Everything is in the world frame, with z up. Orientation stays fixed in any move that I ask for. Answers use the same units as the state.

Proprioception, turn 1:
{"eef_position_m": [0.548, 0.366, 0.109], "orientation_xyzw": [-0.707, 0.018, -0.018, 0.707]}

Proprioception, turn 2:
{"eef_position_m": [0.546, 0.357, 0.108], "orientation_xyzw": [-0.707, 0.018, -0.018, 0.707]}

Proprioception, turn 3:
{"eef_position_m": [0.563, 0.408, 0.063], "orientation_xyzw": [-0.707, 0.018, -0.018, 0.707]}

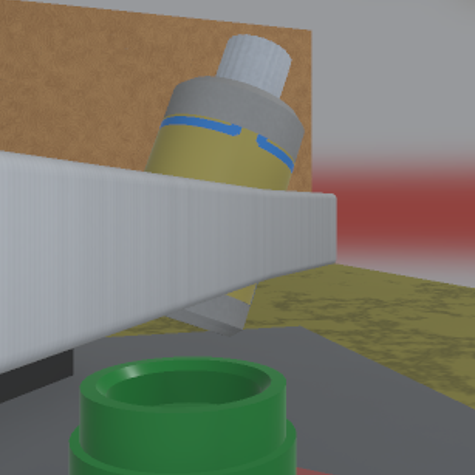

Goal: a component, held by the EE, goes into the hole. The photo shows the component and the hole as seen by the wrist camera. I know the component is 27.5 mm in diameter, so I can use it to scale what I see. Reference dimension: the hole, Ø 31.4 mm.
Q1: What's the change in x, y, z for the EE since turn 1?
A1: [0.015, 0.042, -0.046]

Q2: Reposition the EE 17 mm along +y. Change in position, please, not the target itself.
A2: [0.000, 0.017, 0.000]
